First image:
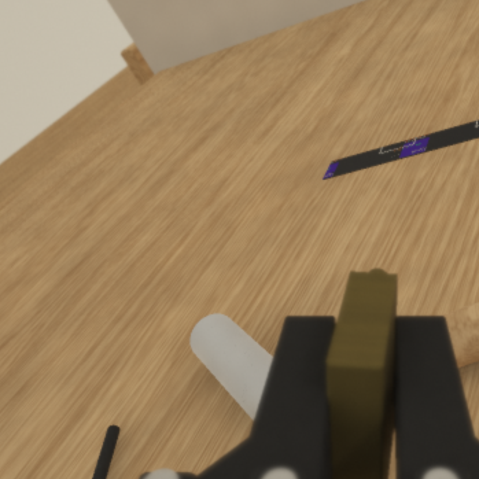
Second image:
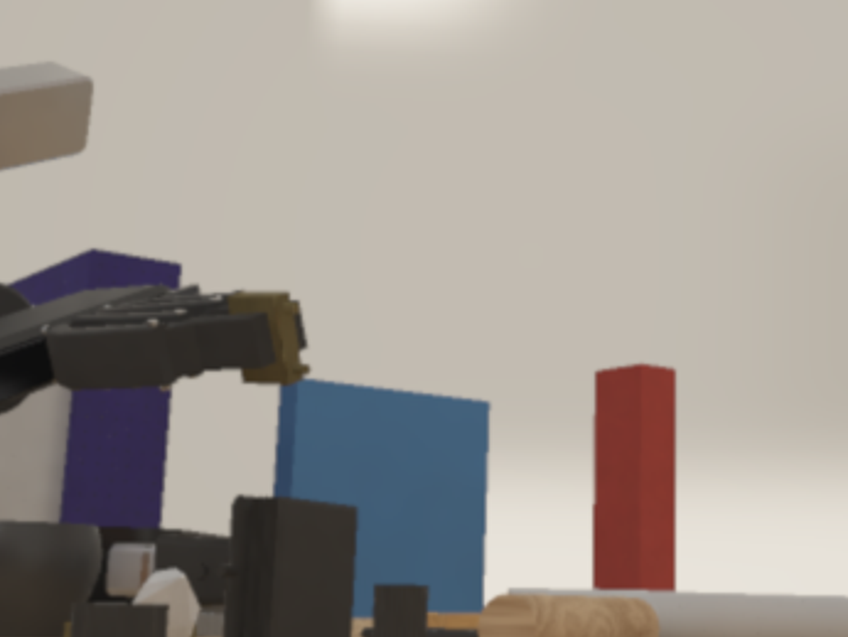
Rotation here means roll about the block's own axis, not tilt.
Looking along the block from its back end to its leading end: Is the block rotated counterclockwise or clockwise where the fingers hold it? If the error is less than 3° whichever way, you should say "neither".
neither
